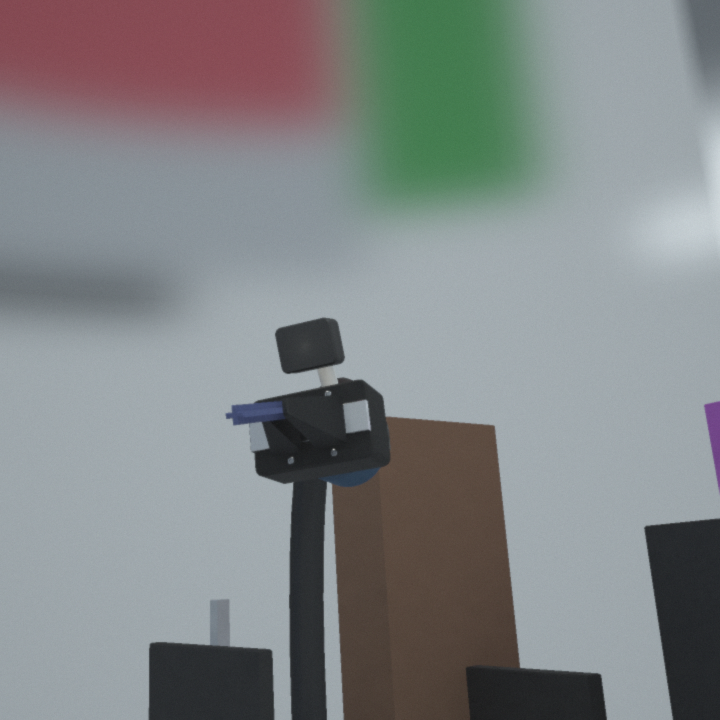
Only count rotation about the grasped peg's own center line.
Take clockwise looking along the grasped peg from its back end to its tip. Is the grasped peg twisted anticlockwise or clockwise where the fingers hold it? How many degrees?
5° anticlockwise
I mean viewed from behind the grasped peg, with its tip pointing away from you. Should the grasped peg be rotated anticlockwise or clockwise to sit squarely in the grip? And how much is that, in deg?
5° clockwise
